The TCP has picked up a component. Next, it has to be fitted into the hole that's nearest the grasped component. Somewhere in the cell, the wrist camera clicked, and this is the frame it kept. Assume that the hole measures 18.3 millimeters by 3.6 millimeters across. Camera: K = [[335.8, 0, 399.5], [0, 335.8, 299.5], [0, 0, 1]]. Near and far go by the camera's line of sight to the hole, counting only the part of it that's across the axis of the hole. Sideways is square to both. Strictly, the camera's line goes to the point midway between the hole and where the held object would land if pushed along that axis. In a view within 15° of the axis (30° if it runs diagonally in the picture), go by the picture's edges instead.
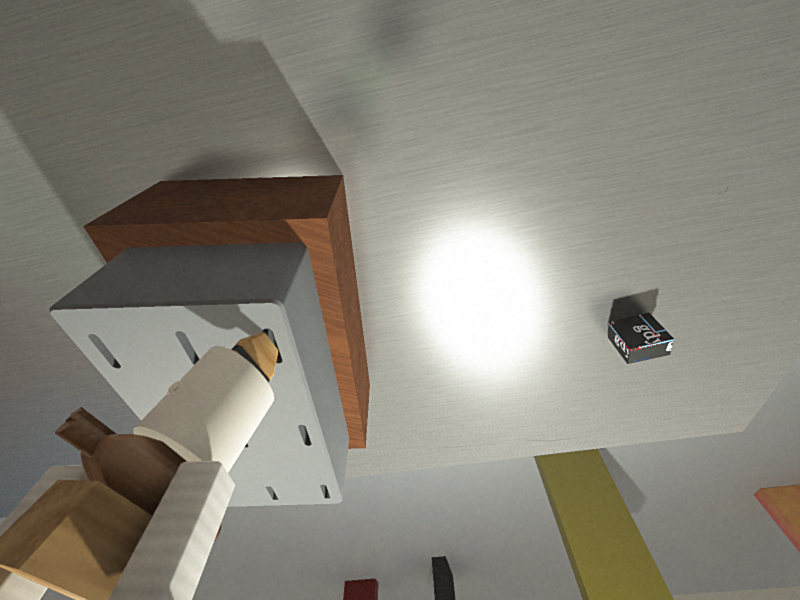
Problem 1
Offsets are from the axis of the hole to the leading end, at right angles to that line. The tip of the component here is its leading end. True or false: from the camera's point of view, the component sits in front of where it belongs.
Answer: True

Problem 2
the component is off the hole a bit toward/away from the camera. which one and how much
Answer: toward, 3 mm

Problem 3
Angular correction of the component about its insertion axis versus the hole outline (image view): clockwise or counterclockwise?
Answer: clockwise

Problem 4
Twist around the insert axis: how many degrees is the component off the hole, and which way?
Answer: 21.6°, counterclockwise

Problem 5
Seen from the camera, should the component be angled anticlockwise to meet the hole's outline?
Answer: No

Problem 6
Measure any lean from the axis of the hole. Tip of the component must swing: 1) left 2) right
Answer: 1

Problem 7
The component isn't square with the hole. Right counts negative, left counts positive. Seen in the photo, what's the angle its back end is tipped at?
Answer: 12.5°

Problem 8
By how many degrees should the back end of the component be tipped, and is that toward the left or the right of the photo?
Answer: 12.5°, toward the right.

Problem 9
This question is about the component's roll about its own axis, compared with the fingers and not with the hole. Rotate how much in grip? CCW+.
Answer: -21.5°

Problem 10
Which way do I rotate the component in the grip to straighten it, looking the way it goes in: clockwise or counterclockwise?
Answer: clockwise

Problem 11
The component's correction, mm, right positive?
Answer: 2 mm
